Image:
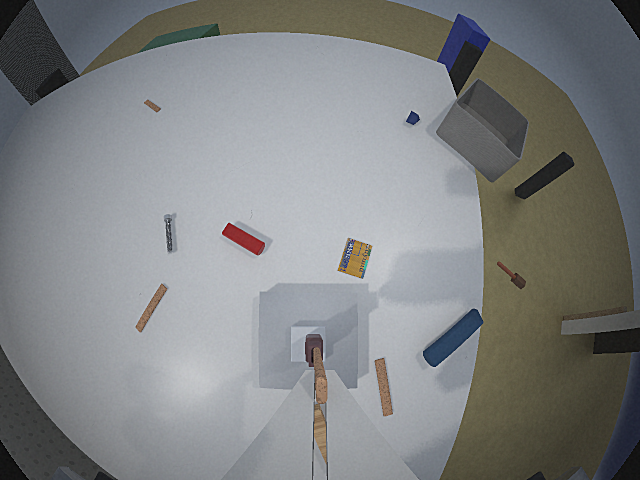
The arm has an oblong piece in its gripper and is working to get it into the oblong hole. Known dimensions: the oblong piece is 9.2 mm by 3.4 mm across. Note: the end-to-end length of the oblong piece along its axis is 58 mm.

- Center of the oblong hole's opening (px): (314, 356)
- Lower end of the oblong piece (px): (316, 355)
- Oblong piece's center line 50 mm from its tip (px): (320, 382)
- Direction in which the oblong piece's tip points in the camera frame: [-0.04, 0.29, 0.96]
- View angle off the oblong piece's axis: 11.2°
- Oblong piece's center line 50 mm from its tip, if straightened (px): (321, 382)
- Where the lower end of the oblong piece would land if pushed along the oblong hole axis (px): (316, 353)
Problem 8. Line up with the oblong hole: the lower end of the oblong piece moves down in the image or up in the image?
Down
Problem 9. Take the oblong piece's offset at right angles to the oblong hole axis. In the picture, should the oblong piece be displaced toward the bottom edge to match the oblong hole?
Yes
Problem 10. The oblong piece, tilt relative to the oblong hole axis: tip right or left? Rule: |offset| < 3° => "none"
none
